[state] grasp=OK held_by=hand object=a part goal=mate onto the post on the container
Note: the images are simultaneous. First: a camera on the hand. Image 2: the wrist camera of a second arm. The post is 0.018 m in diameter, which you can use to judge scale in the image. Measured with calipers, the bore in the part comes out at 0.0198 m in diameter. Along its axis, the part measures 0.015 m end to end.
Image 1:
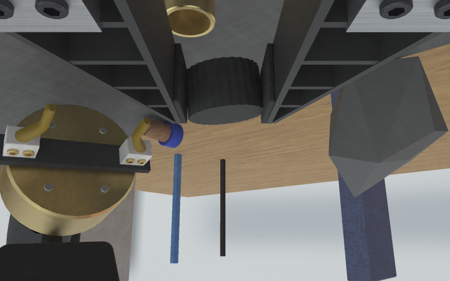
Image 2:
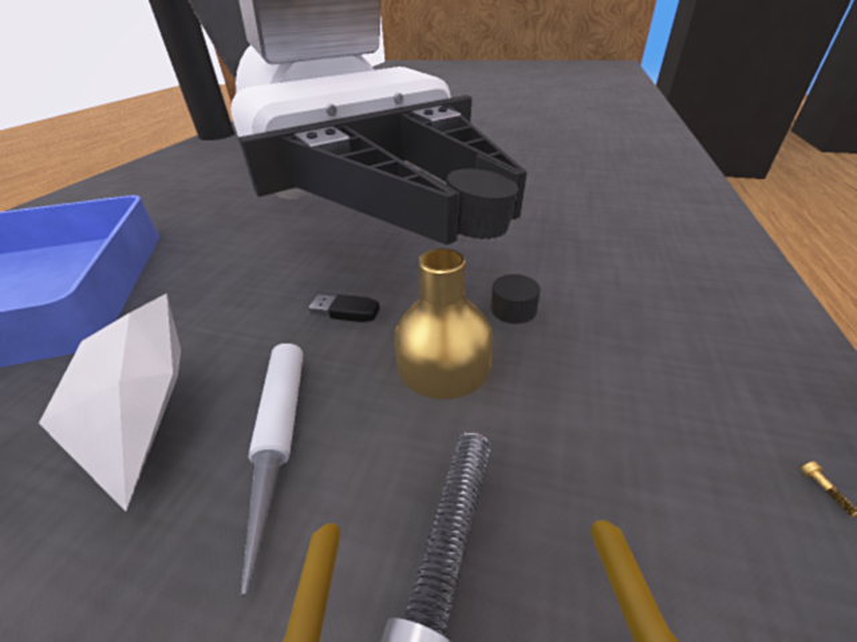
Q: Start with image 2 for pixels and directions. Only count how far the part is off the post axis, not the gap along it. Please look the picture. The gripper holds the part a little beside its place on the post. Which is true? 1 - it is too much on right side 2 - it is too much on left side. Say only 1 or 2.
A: 1

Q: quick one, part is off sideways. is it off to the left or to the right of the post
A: to the right

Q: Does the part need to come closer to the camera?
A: Yes.

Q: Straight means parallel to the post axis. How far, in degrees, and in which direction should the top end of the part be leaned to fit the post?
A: 9° to the left
